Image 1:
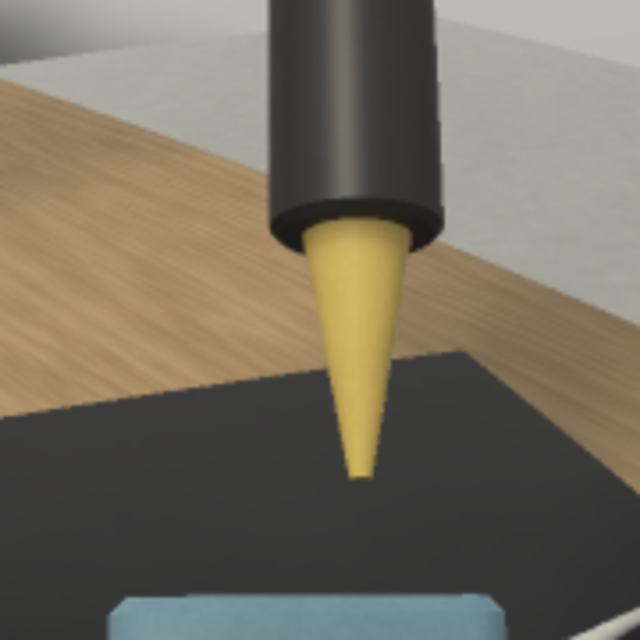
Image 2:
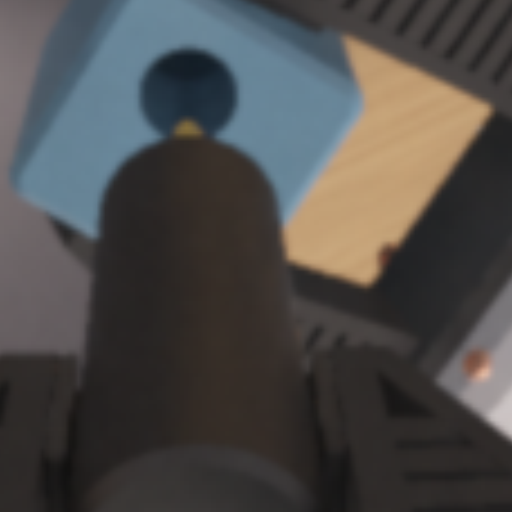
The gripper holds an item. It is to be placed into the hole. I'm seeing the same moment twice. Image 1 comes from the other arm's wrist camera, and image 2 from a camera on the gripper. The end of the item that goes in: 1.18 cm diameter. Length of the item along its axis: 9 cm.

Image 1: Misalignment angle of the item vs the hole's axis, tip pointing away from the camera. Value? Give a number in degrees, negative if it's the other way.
0
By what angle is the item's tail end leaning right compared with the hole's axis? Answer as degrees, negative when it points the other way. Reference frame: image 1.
0
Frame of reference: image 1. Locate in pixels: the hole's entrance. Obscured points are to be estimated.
(363, 607)
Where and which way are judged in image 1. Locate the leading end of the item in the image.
(360, 478)
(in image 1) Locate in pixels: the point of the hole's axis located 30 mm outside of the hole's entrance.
(359, 325)
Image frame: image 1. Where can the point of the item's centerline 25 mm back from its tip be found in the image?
(357, 250)
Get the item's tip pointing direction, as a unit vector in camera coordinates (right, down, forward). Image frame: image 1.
[0.01, 0.99, -0.10]
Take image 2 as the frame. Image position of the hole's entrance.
(188, 95)
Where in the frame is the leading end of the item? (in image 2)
(187, 131)
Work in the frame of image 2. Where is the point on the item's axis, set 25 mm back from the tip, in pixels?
(189, 211)
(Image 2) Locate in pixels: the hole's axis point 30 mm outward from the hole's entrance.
(190, 181)
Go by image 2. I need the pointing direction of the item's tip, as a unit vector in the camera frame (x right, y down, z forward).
[-0.02, -0.35, 0.94]
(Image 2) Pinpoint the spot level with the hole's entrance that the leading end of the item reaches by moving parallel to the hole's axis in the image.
(186, 95)
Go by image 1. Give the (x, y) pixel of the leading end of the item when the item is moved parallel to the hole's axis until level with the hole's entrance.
(362, 607)
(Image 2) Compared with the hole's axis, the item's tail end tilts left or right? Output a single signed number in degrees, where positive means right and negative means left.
0
